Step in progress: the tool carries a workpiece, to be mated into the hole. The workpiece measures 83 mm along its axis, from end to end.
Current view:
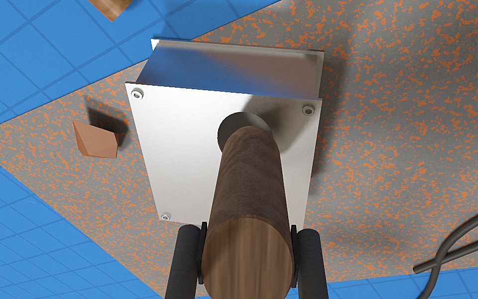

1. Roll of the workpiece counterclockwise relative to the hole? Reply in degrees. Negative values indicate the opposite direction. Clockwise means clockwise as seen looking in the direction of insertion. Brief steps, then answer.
Across its tip, its midline runs from (222, 162) to (278, 164)
Matched to the hole, that would run from (222, 162) to (278, 164)
So it's rolled about 0°
=> 0
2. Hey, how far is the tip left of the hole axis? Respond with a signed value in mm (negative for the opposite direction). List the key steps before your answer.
Tip at (250, 163), hole at (245, 141)
Gap along the axis ≈ 13.9 mm
Pushed straight in, it lands at (254, 143)
Its miss has a component of 9.7 px right
Scale that way ≈ 1.96 px/mm
Offset = 9.7 / 1.96 = 4.9 mm
=> -4.9
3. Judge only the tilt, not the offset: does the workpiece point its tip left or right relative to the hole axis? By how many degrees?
left, 4 degrees
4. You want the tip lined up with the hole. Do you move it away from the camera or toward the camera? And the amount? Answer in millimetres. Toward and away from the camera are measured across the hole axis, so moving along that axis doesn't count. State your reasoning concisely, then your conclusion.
Tip at (250, 163), hole at (245, 141)
Gap along the axis ≈ 13.9 mm
Pushed straight in, it lands at (254, 143)
Its miss has a component of 0.1 px away from the camera
Scale that way ≈ 1.39 px/mm
Offset = 0.1 / 1.39 = 0.1 mm
=> toward, 0.1 mm
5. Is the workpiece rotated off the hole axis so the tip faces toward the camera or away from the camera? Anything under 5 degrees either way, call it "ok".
away
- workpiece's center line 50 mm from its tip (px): (249, 216)
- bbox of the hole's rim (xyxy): [217, 111, 273, 167]
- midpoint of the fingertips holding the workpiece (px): (248, 235)
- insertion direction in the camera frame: [0.17, -0.70, 0.70]
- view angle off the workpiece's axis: 24 degrees
